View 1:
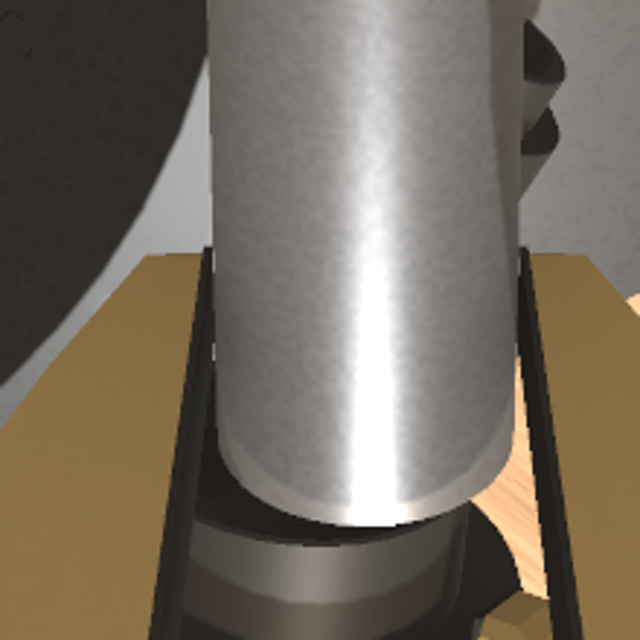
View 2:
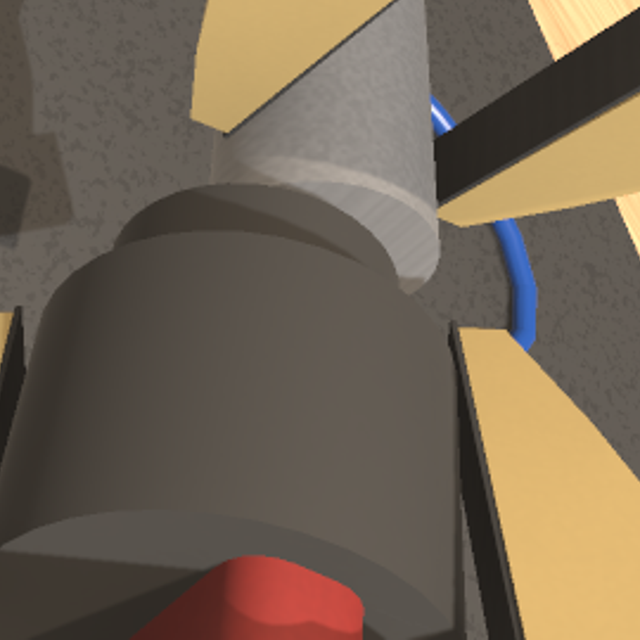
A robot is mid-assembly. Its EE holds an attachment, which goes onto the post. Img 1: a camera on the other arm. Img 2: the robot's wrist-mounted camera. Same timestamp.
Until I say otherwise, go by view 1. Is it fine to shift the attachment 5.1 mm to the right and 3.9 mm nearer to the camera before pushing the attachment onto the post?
No. Swing the attachment's tail end 6° to the right and 5° further from the camera, pivoting on its leading end. Then make that move, and push it straight on.
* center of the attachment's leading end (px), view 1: [299, 437]
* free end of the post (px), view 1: [365, 427]
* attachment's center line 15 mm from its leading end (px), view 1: [282, 609]
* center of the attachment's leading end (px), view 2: [252, 283]
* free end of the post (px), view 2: [320, 251]
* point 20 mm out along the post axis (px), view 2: [317, 449]
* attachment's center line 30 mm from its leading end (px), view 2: [218, 586]
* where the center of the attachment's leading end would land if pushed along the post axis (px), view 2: [254, 252]
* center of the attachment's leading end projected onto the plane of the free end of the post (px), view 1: [299, 397]
